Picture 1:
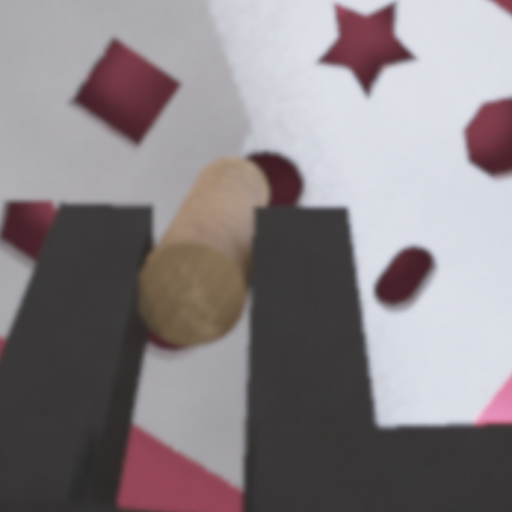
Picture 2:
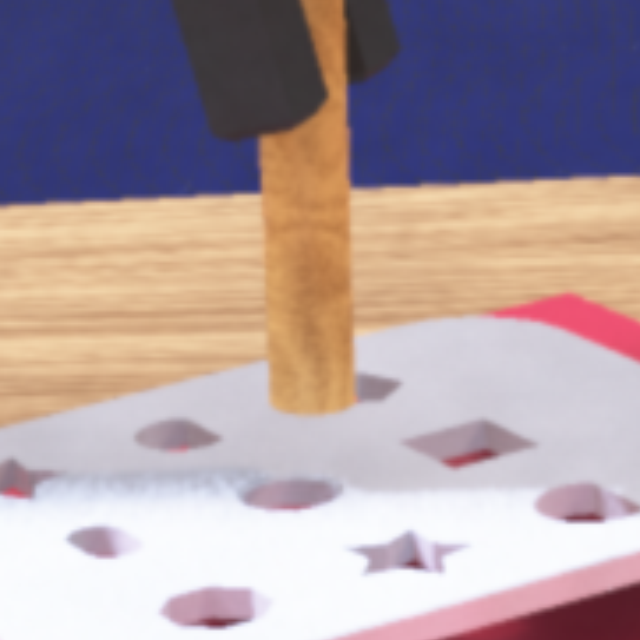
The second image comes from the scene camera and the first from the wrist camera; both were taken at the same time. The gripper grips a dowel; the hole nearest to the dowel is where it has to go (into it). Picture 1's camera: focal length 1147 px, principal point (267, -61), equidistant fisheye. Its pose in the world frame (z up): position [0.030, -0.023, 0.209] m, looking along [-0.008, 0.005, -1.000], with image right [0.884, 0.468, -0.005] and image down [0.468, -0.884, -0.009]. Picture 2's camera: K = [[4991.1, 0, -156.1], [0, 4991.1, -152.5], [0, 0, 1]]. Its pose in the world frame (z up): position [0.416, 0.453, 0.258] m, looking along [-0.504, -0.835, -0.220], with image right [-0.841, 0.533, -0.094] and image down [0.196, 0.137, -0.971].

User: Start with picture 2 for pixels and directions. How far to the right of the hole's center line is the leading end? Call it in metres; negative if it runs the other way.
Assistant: 0.0040
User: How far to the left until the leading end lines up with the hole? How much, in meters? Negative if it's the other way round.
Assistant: 0.0040
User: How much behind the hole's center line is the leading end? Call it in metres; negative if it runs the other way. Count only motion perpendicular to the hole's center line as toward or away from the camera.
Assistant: 0.0041
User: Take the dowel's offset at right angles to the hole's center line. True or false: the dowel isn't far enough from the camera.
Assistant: False
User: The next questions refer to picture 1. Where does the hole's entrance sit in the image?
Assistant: (266, 189)
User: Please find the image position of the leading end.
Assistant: (230, 192)
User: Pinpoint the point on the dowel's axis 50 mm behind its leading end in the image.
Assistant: (200, 272)
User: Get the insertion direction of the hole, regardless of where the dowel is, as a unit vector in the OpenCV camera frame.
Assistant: [0.00, 0.01, 1.00]
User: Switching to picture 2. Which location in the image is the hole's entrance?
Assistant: (289, 491)
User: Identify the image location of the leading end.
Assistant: (312, 401)
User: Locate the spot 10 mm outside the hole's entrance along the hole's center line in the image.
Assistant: (284, 420)
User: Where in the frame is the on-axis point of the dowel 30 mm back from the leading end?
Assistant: (305, 185)
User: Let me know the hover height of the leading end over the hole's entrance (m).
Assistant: 0.0110 m
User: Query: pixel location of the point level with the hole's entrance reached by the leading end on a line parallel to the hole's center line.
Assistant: (318, 478)
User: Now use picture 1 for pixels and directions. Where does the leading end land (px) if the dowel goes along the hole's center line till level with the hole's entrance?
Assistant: (233, 178)
